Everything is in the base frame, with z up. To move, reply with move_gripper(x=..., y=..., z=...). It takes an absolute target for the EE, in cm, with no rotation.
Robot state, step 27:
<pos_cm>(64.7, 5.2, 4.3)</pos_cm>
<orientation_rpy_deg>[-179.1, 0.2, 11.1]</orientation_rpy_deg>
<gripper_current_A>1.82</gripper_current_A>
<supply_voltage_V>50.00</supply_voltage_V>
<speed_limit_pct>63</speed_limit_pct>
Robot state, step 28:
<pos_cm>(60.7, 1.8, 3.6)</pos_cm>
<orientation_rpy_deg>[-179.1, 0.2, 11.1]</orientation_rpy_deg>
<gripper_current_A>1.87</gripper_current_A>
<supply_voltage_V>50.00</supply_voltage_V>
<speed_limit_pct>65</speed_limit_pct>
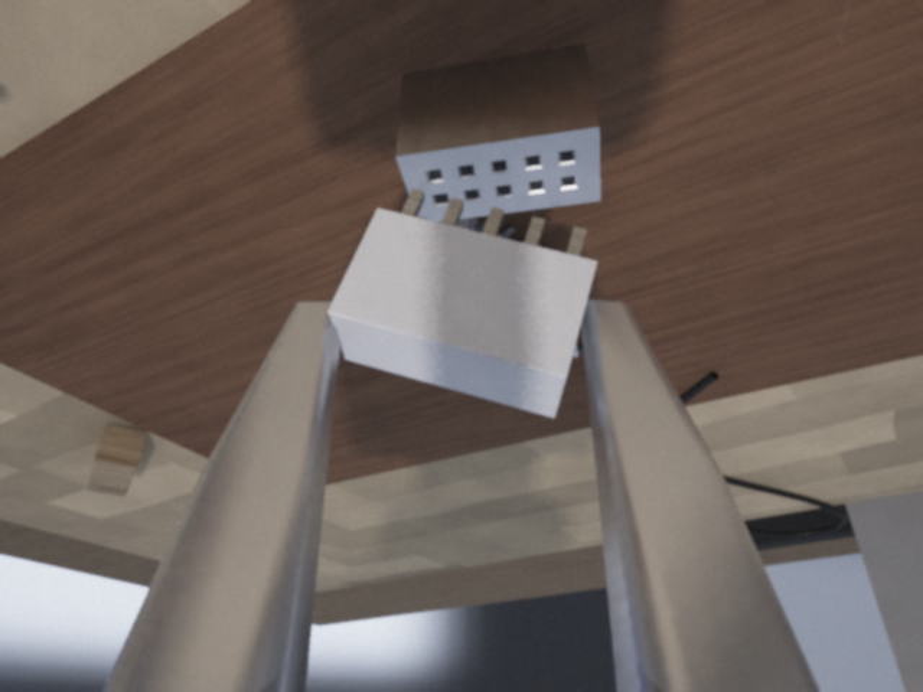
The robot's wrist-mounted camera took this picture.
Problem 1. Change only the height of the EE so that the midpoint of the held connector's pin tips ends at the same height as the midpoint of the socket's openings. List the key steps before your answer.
Now at (60.7, 1.8, 3.6)
Move by (0.0, 0.0, -3.1)
x: 60.7 + 0.0 = 60.7
y: 1.8 + 0.0 = 1.8
z: 3.6 - 3.1 = 0.5
So: move_gripper(x=60.7, y=1.8, z=0.5)
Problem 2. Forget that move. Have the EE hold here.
move_gripper(x=60.7, y=1.8, z=3.6)
